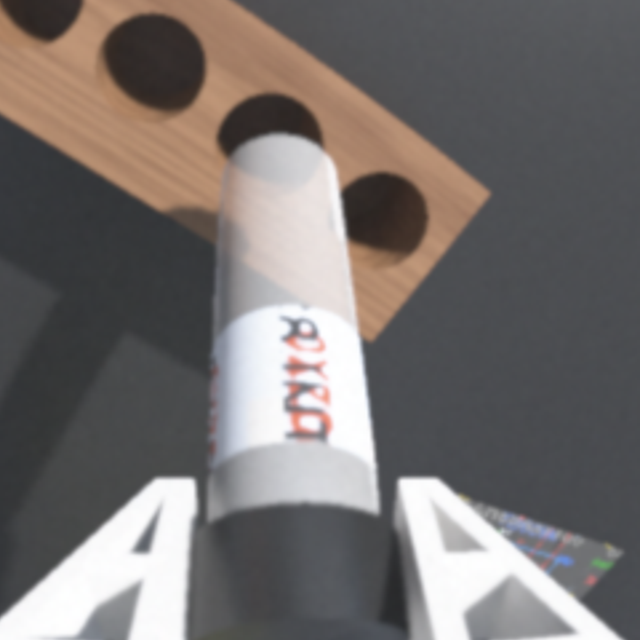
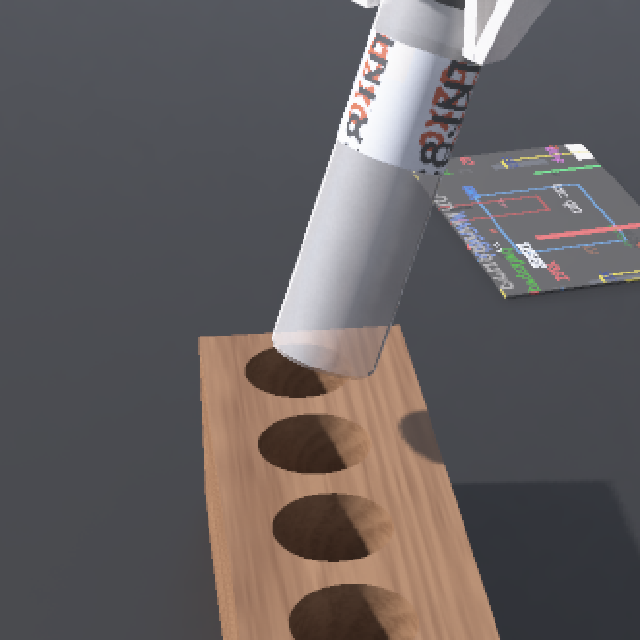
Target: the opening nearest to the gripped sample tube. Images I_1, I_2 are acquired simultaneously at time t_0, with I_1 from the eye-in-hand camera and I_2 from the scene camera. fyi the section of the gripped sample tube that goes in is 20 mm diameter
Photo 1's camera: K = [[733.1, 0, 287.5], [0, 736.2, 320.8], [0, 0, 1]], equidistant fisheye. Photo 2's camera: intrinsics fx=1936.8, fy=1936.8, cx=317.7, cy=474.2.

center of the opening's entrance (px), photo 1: [269, 146]
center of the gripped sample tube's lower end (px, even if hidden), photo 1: [278, 179]
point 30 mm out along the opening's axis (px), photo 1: [284, 187]
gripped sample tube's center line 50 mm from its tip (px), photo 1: [289, 419]
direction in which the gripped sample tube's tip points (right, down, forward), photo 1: [-0.04, -0.74, 0.67]
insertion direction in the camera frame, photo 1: [-0.10, -0.44, 0.89]
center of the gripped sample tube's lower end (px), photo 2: [322, 359]
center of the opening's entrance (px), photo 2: [314, 443]
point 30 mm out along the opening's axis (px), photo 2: [313, 301]
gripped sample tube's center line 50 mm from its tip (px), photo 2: [409, 98]
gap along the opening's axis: 17.2 mm
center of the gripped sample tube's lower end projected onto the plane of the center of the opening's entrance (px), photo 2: [322, 438]
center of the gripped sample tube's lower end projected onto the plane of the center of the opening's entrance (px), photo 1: [271, 157]
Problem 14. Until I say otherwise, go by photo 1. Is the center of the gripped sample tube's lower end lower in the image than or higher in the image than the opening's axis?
lower
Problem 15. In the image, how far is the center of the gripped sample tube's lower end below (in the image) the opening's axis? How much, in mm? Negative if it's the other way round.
2.2
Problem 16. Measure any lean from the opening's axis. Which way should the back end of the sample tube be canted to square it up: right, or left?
It should be canted right.
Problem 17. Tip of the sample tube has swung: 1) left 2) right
2
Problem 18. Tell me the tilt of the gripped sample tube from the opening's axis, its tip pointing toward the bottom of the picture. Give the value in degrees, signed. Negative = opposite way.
-21.5
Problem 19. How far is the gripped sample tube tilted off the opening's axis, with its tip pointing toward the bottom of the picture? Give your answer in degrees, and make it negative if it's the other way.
-21.5
